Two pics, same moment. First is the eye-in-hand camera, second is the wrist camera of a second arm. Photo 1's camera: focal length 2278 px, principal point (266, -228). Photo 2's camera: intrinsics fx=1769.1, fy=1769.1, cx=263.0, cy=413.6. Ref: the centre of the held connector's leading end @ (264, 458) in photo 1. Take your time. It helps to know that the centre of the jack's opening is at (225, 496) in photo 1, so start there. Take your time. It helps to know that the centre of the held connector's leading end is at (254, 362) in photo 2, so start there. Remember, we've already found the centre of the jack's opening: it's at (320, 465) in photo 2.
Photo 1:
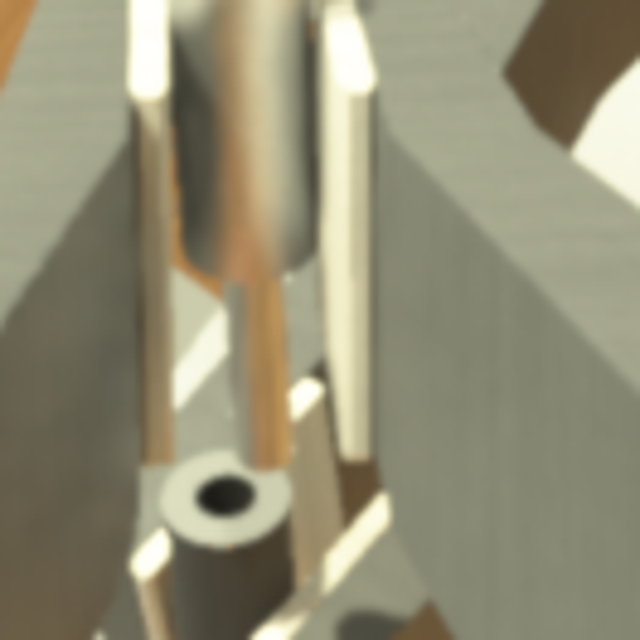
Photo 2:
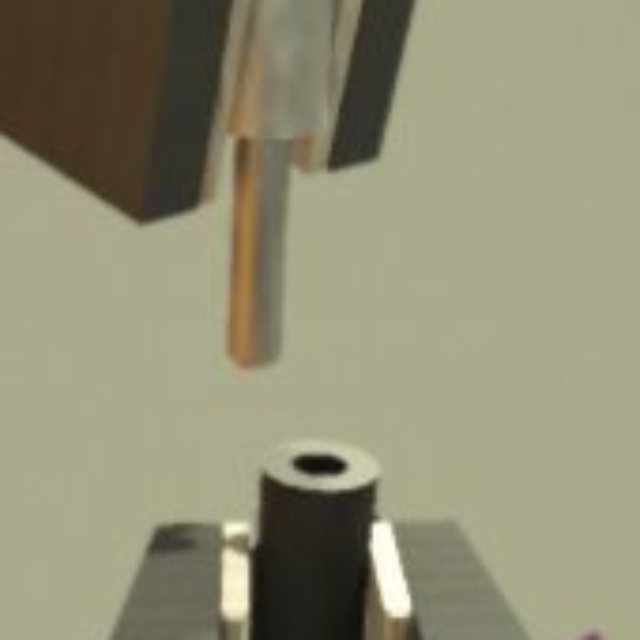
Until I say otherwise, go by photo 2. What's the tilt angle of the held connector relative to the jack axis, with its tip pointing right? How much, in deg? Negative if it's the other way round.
+1

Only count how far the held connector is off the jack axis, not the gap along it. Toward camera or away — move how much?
1.2 mm toward the camera.

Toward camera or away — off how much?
1.2 mm away from the camera.
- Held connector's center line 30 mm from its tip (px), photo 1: (241, 76)
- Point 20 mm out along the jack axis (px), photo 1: (204, 263)
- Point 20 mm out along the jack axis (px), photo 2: (339, 208)
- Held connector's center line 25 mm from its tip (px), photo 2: (267, 23)
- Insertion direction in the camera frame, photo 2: [-0.06, 0.92, 0.38]
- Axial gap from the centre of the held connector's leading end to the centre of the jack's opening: 7.5 mm
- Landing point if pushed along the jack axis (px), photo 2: (248, 454)
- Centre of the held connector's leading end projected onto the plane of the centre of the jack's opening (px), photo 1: (271, 543)

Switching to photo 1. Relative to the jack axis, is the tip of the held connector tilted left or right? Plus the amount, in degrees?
Left, 1°

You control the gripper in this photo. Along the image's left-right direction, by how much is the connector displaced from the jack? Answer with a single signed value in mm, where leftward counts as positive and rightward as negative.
-2.8 mm
